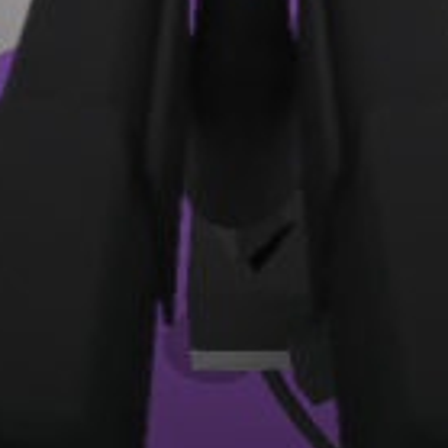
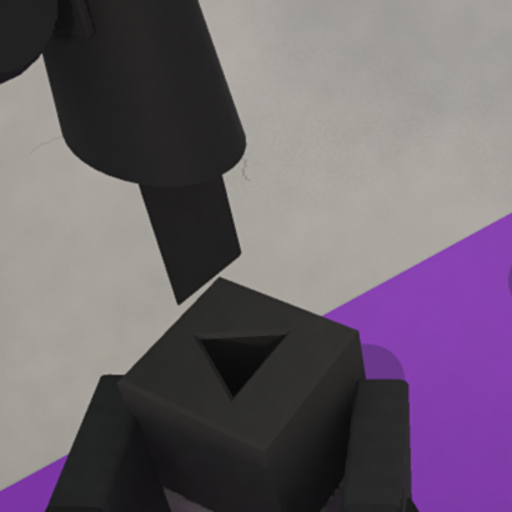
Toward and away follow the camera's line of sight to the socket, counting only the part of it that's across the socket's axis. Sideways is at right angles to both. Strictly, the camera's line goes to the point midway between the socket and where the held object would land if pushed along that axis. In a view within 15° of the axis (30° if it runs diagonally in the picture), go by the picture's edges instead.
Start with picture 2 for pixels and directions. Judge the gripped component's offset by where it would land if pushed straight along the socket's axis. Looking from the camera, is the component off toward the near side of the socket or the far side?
Far side
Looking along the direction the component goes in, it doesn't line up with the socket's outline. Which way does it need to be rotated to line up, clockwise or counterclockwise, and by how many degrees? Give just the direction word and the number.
counterclockwise 8
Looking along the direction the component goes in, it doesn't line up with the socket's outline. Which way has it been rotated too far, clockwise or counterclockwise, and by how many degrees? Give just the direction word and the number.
clockwise 8
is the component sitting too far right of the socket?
no
